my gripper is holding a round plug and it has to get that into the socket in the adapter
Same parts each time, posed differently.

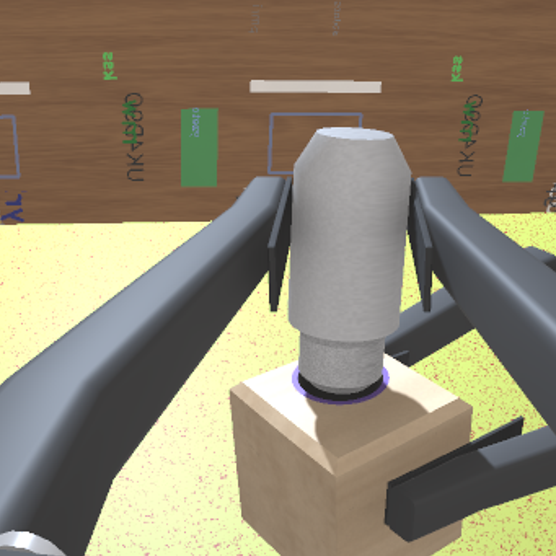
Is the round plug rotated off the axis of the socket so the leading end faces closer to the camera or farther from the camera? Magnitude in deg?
7.0° closer
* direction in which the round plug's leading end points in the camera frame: [-0.07, 0.98, 0.21]

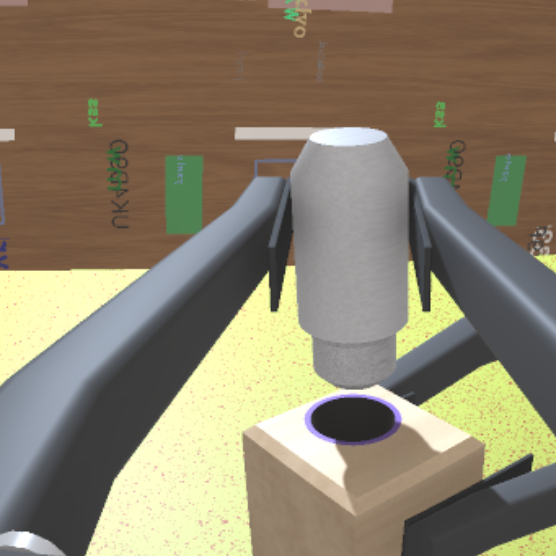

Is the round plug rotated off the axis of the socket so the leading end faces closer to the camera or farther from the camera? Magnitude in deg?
1.2° farther
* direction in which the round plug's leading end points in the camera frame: [0.02, 0.96, 0.29]

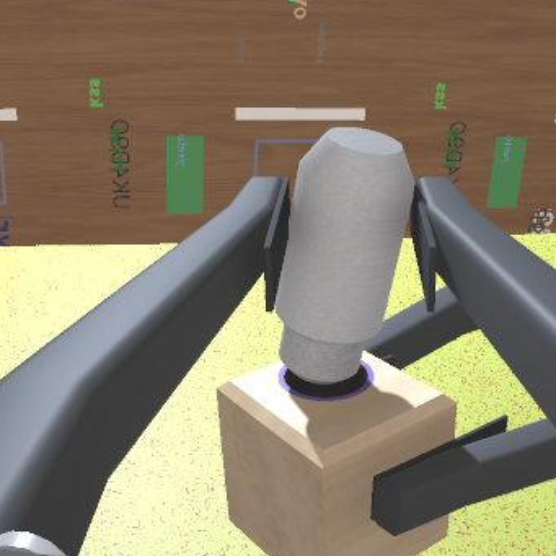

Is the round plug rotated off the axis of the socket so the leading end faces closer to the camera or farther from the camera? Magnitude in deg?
4.5° farther
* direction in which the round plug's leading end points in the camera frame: [-0.20, 0.92, 0.34]

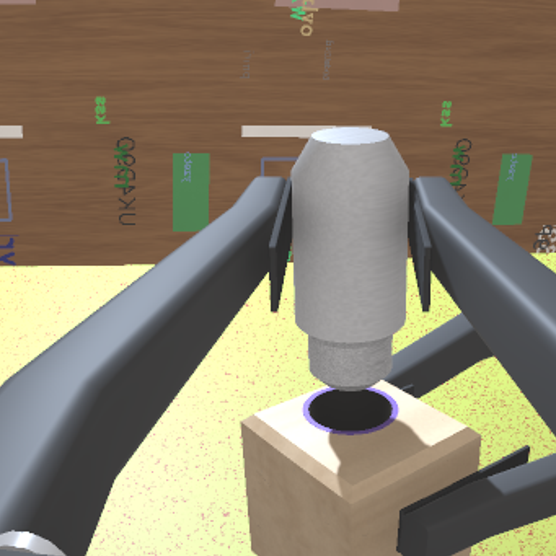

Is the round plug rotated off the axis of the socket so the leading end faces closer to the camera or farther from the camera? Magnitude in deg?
0.0°
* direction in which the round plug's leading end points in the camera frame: [-0.01, 0.96, 0.27]
